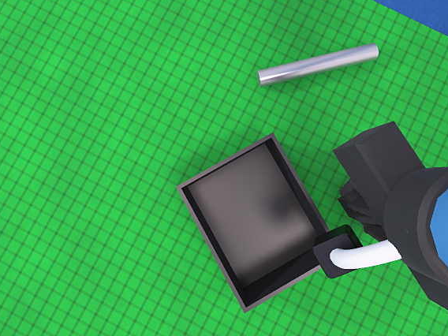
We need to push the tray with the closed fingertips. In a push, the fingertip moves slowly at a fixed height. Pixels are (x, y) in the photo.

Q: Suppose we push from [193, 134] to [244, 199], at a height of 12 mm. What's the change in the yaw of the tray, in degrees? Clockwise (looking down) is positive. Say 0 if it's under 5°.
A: 0
